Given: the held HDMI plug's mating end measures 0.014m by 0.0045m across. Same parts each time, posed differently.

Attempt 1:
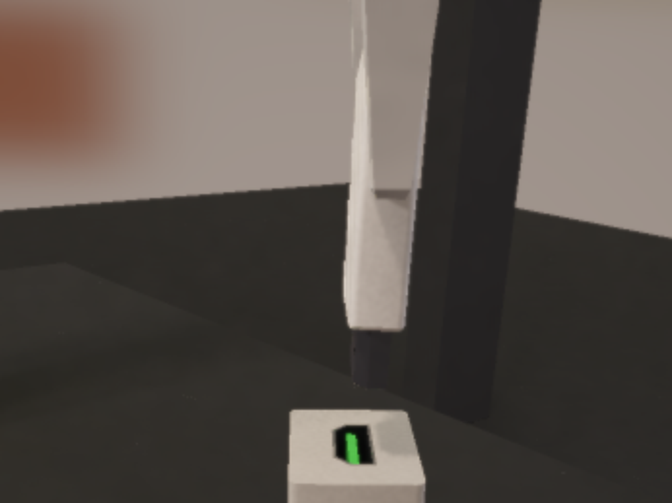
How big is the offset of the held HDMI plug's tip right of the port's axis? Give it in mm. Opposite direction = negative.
+1.7
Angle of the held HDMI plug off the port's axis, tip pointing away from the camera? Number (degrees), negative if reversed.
0
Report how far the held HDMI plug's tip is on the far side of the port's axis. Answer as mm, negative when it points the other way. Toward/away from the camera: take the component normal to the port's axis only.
+0.1
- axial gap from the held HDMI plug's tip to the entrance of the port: 10.9 mm

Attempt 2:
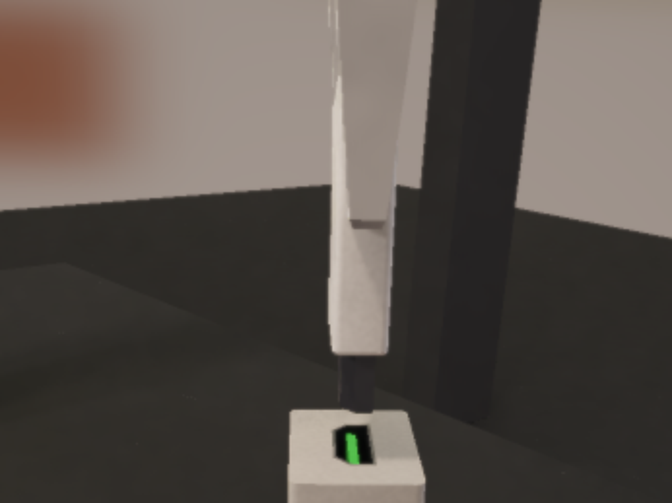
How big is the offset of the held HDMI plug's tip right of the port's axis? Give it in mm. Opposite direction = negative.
0.0
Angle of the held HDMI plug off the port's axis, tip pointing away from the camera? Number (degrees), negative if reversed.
0
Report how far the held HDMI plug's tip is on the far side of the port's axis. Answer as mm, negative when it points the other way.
0.0
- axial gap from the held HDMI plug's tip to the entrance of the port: 7.4 mm

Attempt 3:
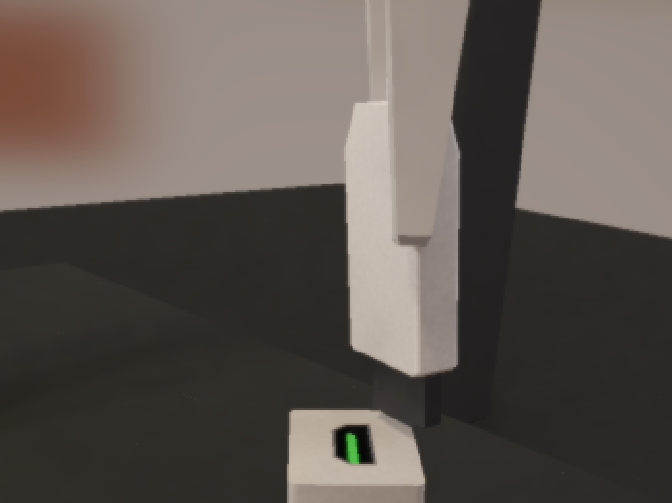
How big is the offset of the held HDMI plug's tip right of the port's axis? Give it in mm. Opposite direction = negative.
+7.2
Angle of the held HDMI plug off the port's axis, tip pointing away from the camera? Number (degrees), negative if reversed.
-1
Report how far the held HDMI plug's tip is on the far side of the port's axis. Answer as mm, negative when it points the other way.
+7.6
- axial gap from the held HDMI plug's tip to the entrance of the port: 2.0 mm

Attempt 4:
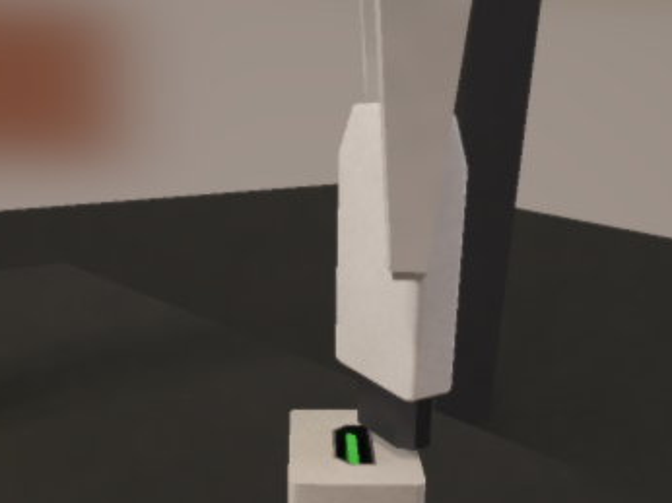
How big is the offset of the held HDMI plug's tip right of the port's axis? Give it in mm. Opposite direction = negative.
+5.1
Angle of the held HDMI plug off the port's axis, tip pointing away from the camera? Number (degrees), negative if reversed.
+3
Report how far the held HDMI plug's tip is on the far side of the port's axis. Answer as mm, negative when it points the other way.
+0.5
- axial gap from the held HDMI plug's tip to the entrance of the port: 1.8 mm
